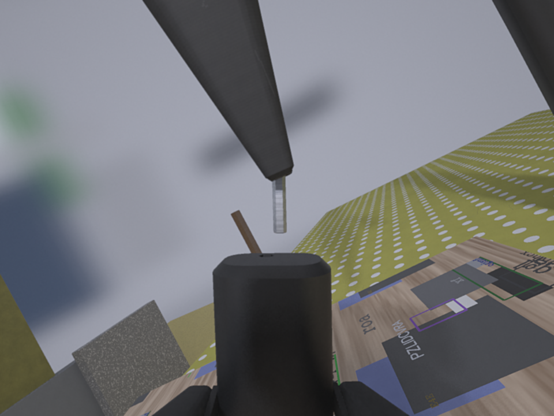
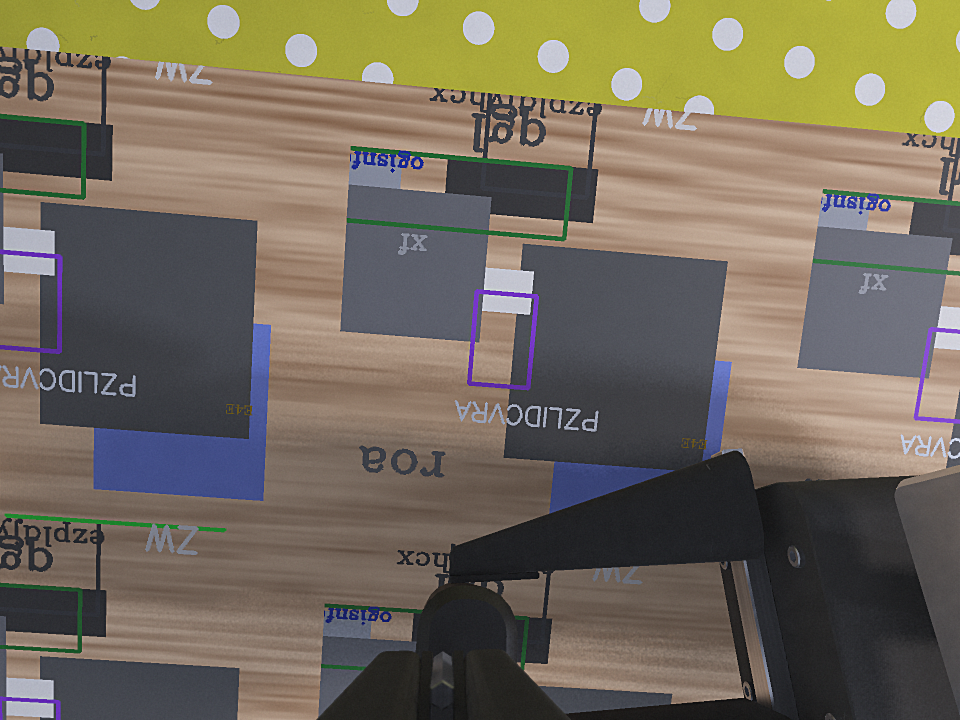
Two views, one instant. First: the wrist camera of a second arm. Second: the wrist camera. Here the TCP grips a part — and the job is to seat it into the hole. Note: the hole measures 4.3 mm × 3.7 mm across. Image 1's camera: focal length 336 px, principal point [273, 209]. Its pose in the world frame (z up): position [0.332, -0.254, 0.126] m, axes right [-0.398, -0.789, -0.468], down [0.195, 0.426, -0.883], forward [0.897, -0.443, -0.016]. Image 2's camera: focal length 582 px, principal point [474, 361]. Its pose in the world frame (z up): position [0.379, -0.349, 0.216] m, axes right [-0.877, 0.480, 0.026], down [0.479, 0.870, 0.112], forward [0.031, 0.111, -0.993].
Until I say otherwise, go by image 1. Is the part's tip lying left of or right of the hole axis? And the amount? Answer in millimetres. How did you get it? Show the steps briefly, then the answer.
Tip at [280, 232], hole at [266, 255]
Gap along the axis ≈ 6.0 mm
Pushed straight in, it lands at [280, 254]
Its miss has a component of 14.5 px right
Scale that way ≈ 3.72 px/mm
Offset = 14.5 / 3.72 = 3.9 mm
=> Right, 3.9 mm
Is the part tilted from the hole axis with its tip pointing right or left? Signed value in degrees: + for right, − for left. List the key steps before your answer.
Tip at [280, 232]
10 mm back along its center line: [279, 195]
If it were straight, that would be at [279, 195]
The difference has a component of 0.0 px right
At about 3.75 px/mm, that's 0.0 / 3.75 = 0.0 mm
Its back end leans asin(0.0 / 10) = 0° that way
=> 0
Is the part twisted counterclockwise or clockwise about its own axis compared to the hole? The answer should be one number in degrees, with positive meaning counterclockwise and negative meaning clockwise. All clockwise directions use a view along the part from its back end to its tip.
+4
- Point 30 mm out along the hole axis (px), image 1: [262, 142]
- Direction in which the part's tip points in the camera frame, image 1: [0.03, 1.00, 0.06]
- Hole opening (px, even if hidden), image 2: [445, 680]
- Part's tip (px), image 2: [442, 662]
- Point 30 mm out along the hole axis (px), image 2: [448, 717]
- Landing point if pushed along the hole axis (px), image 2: [442, 657]
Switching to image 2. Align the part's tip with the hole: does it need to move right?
Yes
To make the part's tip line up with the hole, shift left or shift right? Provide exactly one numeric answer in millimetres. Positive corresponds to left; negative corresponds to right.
-0.7
